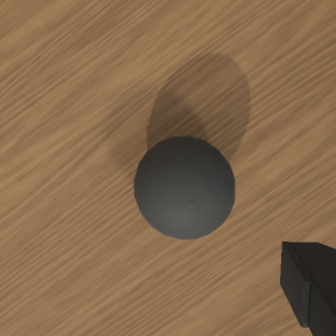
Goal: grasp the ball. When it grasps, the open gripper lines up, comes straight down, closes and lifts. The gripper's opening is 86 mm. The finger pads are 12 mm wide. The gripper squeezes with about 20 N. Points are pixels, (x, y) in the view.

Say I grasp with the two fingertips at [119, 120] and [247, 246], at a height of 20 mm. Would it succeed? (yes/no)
yes
